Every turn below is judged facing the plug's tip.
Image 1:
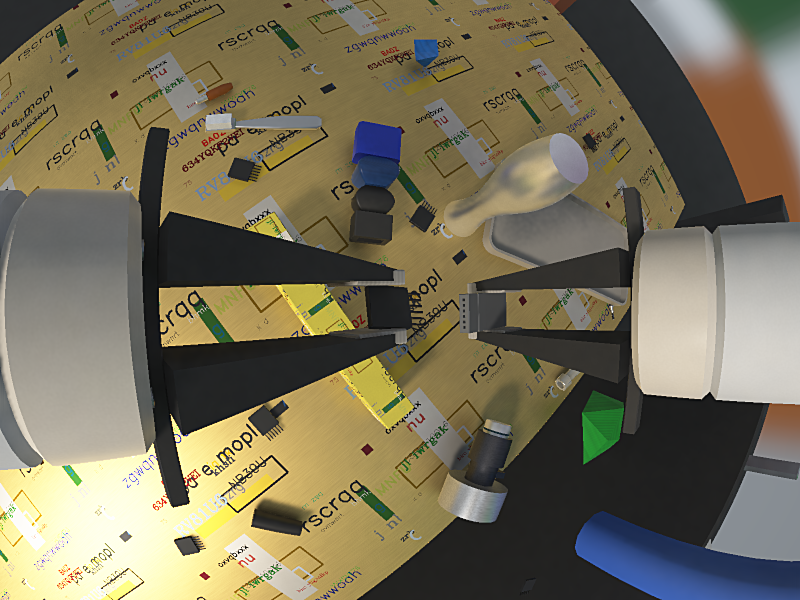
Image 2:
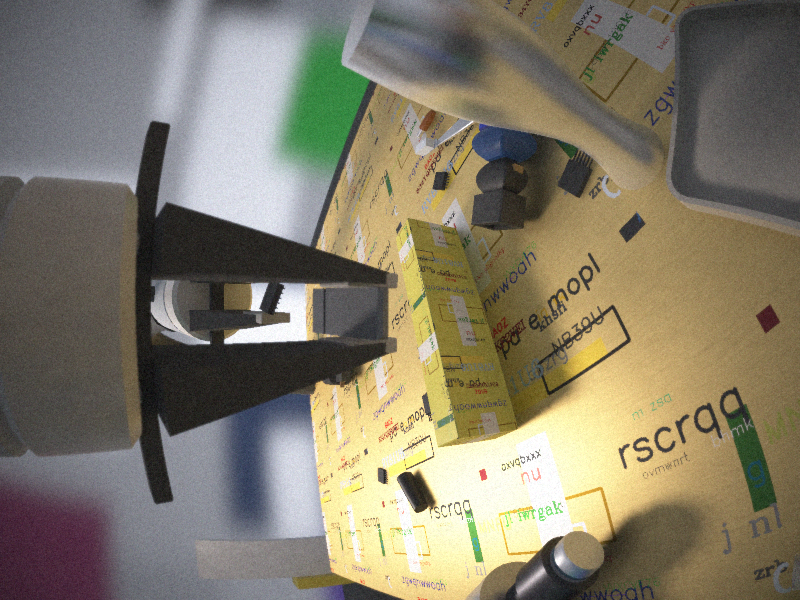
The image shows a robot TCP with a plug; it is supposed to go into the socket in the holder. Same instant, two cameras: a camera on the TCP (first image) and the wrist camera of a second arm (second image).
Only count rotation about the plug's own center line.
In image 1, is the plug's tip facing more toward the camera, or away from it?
Away
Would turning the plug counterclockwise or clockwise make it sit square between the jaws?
Counterclockwise
